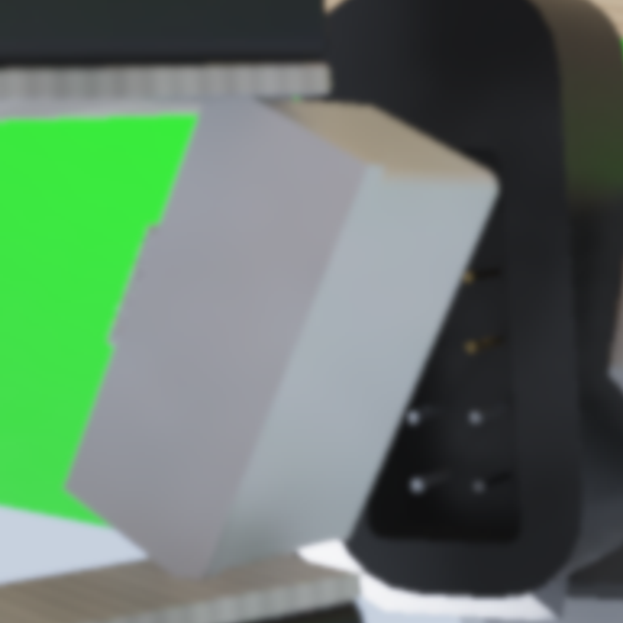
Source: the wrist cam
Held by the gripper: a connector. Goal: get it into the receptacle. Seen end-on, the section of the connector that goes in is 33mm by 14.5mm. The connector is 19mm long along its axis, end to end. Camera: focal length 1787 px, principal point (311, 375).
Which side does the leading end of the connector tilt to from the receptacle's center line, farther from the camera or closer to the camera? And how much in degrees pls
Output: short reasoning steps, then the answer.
If it were straight, the connector would be seen about 30° from end-on
It's seen about 35° from end-on
Its back end leans 35 - 30 = 5° farther from the camera, so its leading end points closer to the camera
Final answer: 5° closer

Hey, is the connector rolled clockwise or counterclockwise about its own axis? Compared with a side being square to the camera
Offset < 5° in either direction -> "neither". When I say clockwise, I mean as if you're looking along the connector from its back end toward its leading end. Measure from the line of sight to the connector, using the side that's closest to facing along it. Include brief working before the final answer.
Across its leading end, its midline runs from (282, 501) to (431, 139)
Square to the camera, that would run from (370, 531) to (338, 122)
So it's rolled about 32° clockwise
Final answer: Clockwise

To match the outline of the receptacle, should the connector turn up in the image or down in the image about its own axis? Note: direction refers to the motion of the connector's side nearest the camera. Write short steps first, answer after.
Across its leading end, its midline runs from (282, 501) to (431, 139)
Matched to the receptacle, that would run from (362, 530) to (346, 121)
So it's rolled about 29° down in the image
Final answer: Up

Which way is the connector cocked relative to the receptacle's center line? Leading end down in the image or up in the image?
Down

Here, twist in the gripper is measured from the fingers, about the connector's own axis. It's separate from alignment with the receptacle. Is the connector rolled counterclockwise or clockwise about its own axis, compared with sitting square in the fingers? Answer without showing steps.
Clockwise

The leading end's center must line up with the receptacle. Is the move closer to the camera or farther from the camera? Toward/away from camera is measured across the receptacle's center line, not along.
Closer

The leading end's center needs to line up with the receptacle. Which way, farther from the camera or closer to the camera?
Closer

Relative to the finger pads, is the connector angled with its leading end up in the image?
No

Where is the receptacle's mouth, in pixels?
(431, 349)

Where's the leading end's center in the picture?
(354, 327)

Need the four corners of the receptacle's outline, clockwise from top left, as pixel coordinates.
(343, 159), (500, 146), (522, 545), (367, 538)

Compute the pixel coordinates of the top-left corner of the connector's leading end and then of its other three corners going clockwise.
(362, 101), (504, 179), (345, 547), (222, 457)

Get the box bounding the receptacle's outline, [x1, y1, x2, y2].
[343, 146, 522, 545]

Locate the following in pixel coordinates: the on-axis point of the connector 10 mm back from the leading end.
(278, 333)

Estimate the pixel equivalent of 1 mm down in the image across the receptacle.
11.7

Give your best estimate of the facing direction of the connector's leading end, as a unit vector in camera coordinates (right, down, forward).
[0.59, -0.07, 0.80]

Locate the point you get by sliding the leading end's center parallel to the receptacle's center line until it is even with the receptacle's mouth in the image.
(417, 316)

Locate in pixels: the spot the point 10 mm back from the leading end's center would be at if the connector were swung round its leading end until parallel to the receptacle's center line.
(289, 338)

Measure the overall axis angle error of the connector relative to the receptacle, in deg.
6
